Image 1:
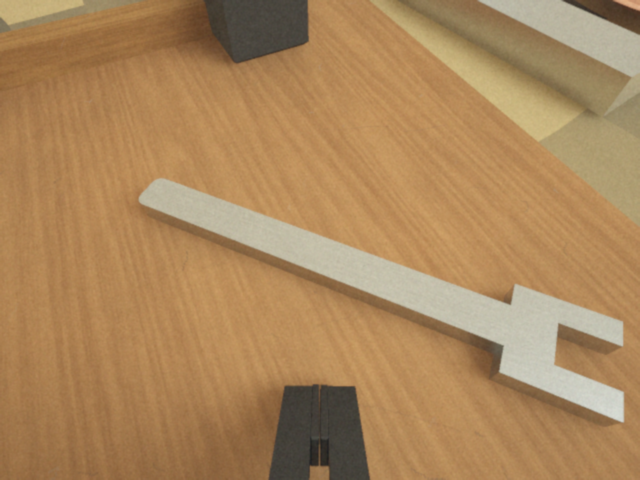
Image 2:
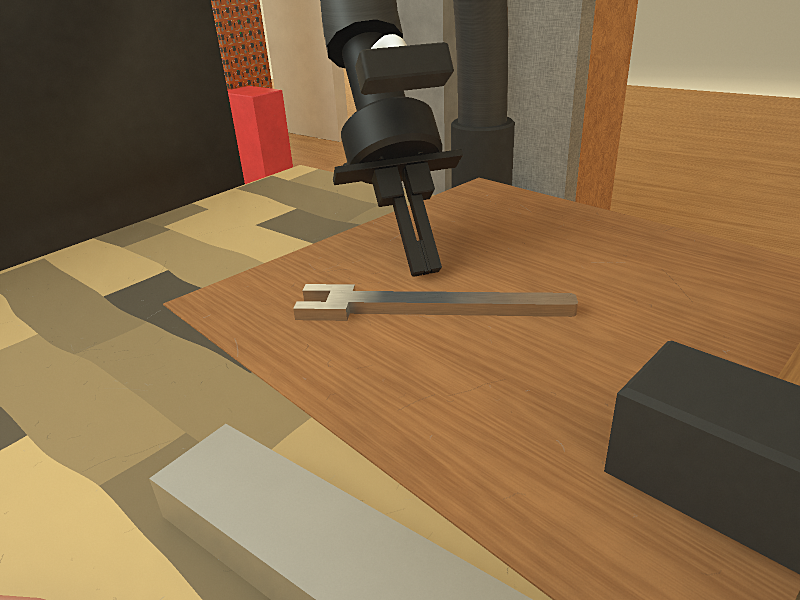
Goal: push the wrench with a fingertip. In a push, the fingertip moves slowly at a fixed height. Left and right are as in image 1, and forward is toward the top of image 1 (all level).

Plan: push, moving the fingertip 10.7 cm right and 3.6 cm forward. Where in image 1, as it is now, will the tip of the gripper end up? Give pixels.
(588, 301)

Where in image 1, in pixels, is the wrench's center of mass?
(370, 279)

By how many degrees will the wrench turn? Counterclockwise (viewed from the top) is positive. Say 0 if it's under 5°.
23
